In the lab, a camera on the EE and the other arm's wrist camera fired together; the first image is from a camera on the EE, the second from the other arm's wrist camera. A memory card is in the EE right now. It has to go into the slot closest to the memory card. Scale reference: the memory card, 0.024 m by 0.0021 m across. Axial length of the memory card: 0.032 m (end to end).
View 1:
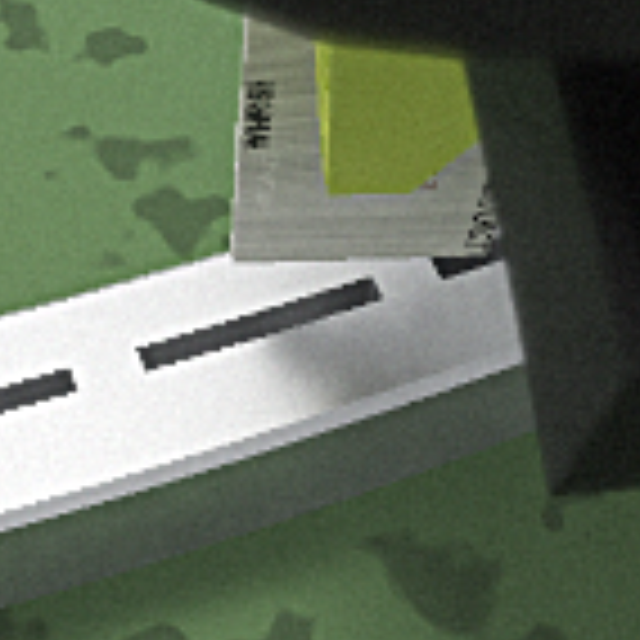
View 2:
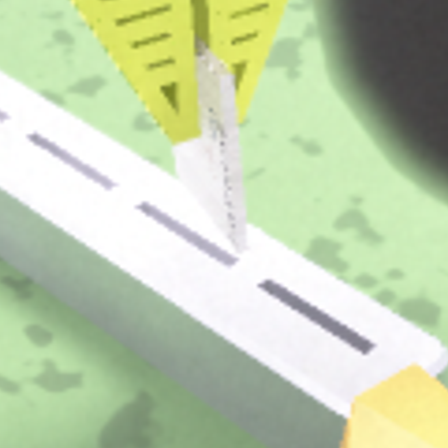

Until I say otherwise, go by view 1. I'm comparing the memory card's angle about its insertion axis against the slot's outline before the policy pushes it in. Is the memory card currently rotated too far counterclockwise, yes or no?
No.
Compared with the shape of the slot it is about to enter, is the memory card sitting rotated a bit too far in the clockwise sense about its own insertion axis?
Yes
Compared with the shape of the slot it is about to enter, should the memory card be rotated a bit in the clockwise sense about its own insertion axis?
No
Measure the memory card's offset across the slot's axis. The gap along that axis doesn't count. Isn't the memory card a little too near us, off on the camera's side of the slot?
No
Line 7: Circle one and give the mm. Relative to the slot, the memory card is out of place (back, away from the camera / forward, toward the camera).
Back, away from the camera, 3.8 mm
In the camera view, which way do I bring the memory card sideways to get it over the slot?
To the left
